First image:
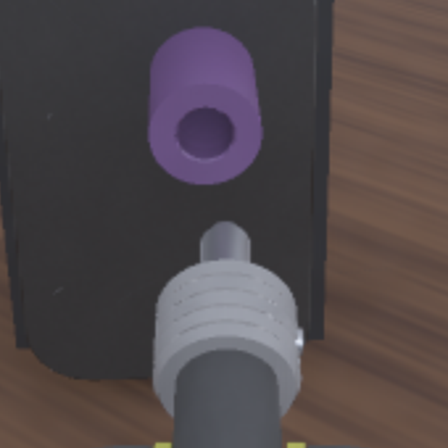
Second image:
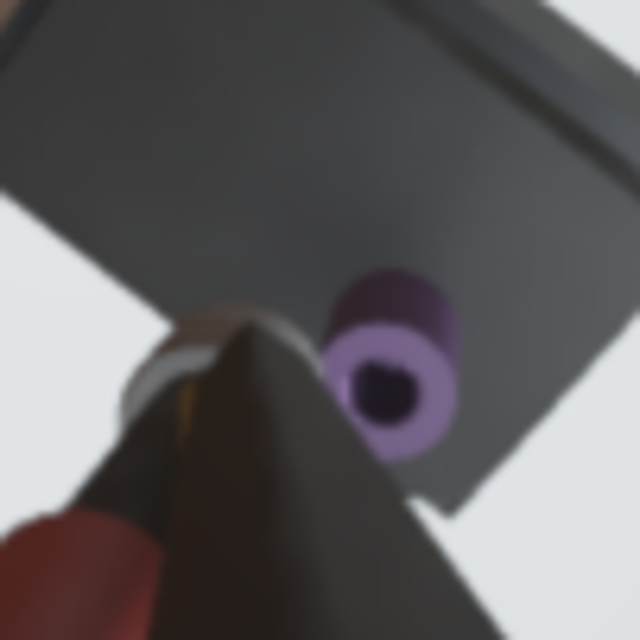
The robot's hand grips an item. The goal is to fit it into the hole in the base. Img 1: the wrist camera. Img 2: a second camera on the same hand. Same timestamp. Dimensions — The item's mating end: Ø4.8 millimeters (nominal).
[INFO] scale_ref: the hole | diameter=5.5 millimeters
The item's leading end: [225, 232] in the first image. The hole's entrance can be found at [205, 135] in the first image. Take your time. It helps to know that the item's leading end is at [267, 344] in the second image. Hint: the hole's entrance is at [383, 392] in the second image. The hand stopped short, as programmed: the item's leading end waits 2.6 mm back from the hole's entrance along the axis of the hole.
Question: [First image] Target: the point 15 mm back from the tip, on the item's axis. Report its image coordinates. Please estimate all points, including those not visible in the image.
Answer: [226, 333]
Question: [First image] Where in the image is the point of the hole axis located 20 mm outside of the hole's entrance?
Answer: [211, 245]
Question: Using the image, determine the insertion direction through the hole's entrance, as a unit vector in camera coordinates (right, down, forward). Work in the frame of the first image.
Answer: [0.00, -0.51, 0.86]
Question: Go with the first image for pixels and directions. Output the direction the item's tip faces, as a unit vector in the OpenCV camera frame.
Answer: [0.03, -0.59, 0.81]
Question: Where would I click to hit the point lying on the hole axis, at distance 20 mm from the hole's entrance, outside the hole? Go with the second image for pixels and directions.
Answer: [364, 507]
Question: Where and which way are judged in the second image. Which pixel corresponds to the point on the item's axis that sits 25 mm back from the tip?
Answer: [197, 452]
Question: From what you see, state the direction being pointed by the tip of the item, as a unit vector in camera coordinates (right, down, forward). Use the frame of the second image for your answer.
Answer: [0.28, -0.15, 0.95]
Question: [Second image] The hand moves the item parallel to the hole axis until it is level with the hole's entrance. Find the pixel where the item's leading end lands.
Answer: [271, 332]
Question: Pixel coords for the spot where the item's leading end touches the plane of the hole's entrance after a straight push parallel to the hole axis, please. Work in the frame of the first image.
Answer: [224, 219]
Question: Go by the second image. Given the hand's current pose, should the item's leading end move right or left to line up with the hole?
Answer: right
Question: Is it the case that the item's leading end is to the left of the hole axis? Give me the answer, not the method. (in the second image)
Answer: yes
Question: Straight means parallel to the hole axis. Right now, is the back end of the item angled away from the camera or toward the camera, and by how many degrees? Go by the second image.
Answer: Toward the camera, 4 degrees
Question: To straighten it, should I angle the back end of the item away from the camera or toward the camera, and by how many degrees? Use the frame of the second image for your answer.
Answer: Away from the camera, 4 degrees
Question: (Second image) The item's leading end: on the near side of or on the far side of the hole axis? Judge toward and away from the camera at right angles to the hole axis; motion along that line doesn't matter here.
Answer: near side
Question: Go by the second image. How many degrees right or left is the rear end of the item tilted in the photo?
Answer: 4° left.
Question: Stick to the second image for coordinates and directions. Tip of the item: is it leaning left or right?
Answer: Right.
